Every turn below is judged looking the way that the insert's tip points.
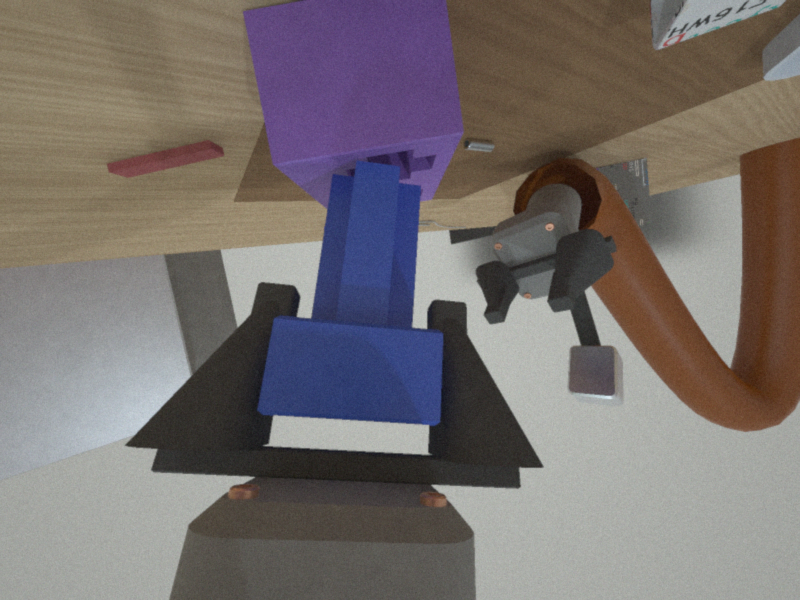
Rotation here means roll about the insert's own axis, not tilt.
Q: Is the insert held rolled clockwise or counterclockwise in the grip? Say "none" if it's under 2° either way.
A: none
